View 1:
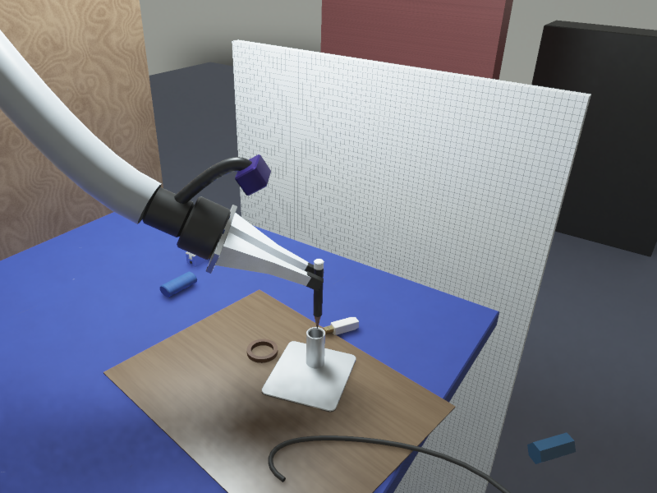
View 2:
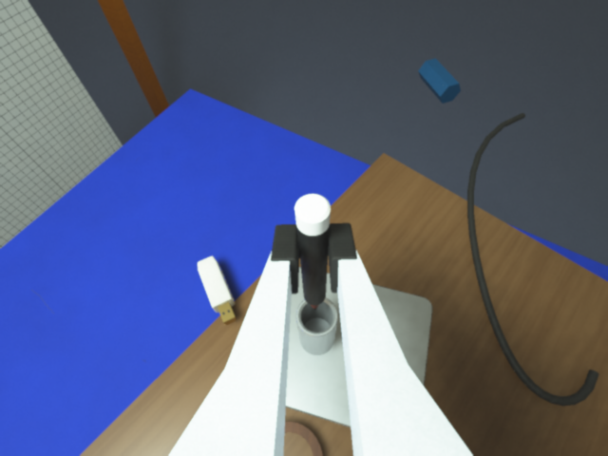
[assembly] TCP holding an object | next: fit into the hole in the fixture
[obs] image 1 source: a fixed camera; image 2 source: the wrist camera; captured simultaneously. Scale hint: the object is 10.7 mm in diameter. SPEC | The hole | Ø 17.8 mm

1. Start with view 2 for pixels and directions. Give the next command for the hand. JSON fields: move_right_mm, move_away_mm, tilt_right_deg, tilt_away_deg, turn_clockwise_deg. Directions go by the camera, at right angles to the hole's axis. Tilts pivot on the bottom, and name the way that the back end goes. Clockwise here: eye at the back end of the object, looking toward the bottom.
{"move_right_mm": 0.9, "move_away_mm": -1.5, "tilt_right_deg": 0, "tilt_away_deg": 0, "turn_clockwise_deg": 0}
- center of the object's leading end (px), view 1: (317, 328)
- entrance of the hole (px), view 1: (315, 332)
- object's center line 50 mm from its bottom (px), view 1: (318, 293)
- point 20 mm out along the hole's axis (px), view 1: (316, 319)
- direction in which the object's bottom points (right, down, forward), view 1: [-0.03, 0.87, 0.49]
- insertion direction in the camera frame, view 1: [-0.03, 0.87, 0.49]
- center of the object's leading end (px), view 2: (315, 308)
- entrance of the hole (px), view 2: (316, 315)
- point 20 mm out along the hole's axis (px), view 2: (316, 302)
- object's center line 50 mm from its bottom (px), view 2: (314, 268)
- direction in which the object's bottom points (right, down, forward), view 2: [0.01, 0.52, 0.85]
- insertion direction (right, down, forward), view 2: [0.01, 0.52, 0.85]
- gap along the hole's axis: 6.3 mm
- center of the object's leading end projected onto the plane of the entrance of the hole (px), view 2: (315, 312)
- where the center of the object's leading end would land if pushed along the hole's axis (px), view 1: (317, 332)
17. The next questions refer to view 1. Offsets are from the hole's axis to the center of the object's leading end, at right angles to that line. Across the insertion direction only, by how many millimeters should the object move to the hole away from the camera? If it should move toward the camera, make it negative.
-0.9 mm
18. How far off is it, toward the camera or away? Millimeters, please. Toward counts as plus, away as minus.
-0.9 mm
